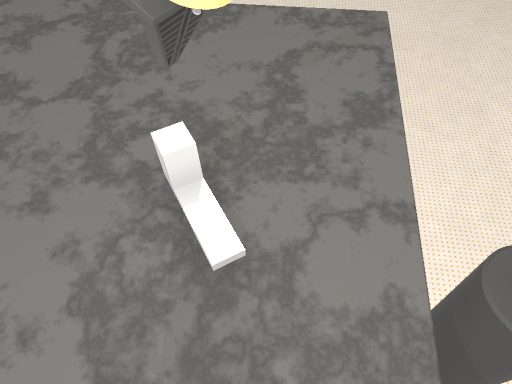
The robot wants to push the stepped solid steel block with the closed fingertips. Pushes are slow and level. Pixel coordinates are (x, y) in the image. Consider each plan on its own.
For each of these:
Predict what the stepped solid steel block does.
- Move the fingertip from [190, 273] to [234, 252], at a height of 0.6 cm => It slides, and turns counterclockwise by about 20° (seen from above).
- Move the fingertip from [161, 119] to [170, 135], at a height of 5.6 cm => It slides along with almost no turn.
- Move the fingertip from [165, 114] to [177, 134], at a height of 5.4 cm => It slides along with almost no turn.
